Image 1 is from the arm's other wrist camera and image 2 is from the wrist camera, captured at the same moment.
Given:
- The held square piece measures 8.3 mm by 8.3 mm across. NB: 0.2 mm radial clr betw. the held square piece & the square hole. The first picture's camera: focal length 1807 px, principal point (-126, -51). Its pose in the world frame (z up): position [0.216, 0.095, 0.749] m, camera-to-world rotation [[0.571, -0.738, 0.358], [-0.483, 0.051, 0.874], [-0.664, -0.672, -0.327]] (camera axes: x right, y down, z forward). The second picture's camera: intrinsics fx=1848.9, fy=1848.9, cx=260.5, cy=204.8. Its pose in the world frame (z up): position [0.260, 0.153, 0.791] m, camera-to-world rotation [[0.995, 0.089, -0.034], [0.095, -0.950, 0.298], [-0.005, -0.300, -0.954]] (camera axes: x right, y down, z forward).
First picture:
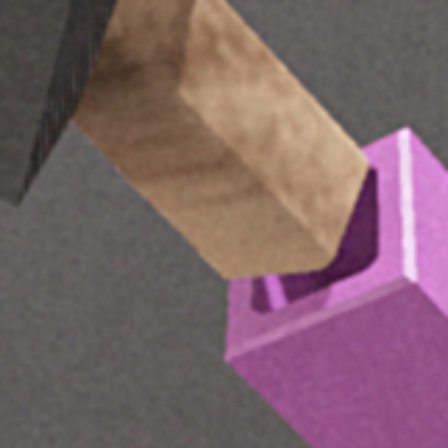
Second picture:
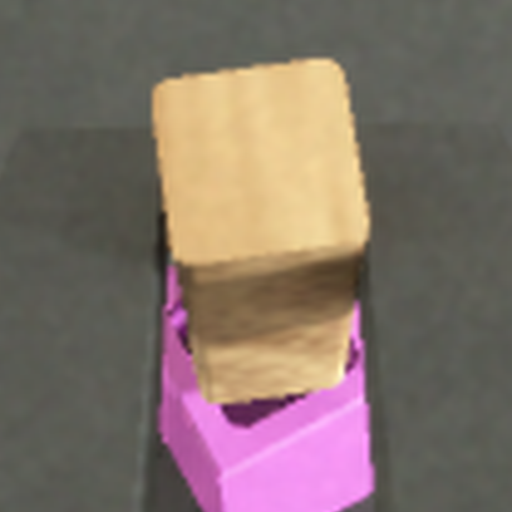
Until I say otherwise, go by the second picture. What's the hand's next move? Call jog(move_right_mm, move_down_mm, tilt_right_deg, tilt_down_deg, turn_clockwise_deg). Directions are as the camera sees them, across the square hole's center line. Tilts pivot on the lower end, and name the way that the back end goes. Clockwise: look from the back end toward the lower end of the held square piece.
jog(0.0, 0.0, 0, 0, -21)
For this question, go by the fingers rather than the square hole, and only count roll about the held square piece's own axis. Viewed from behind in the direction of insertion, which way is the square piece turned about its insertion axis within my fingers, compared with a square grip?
Anticlockwise
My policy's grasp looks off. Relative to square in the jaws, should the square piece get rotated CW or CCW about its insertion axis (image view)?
CW
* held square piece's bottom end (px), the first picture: (294, 217)
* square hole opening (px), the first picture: (314, 238)
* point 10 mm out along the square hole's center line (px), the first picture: (213, 131)
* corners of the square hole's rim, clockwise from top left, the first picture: (256, 215), (376, 161), (378, 264), (251, 318)
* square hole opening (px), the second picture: (263, 334)
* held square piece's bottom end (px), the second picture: (263, 326)
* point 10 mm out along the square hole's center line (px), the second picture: (262, 290)
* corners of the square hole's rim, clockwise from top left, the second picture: (163, 306), (292, 238), (364, 362), (233, 433)
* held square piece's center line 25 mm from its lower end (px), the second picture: (259, 193)
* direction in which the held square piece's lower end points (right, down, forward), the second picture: [0.01, 0.30, 0.95]
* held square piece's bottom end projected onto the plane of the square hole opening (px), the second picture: (263, 334)
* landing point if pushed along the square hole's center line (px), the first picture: (314, 238)
